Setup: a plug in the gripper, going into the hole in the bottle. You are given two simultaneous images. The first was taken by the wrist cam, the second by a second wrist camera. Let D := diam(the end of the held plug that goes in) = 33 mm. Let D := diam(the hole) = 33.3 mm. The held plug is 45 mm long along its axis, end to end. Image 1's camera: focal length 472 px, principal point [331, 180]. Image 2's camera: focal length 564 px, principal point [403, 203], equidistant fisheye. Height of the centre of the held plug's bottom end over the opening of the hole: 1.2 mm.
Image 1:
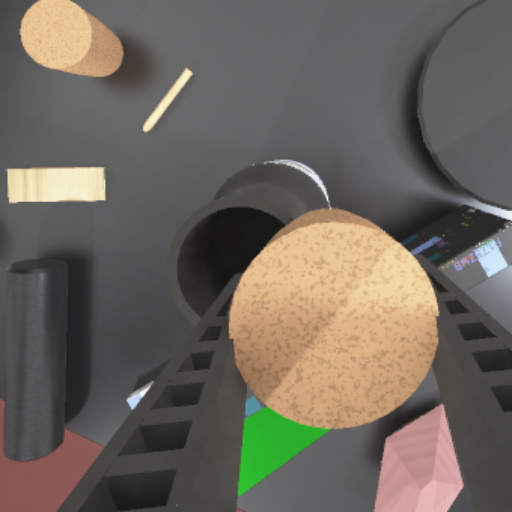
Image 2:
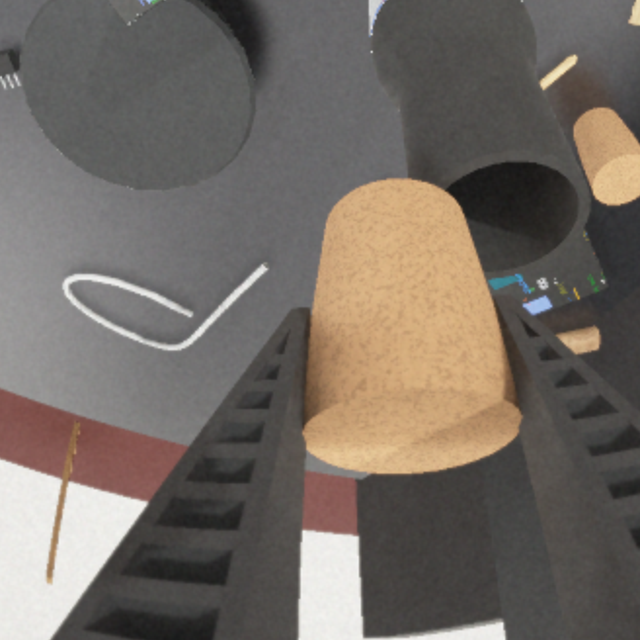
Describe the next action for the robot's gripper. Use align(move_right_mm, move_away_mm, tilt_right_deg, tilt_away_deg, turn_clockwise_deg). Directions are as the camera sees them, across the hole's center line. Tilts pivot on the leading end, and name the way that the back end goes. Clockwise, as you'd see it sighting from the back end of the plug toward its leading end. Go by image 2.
align(22.8, 4.3, 0, 0, 0)
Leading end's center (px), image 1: [328, 263]
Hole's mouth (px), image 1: [240, 269]
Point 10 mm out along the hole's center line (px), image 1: [234, 279]
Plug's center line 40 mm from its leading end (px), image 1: [333, 315]
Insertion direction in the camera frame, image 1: [-0.03, -0.06, 1.00]
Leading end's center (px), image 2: [395, 231]
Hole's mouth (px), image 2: [504, 221]
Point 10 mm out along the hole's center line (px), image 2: [513, 257]
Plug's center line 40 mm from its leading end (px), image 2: [410, 409]
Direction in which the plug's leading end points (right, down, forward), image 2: [-0.07, -0.69, 0.72]
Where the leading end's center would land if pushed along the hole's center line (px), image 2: [395, 227]
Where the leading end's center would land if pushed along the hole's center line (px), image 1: [328, 262]
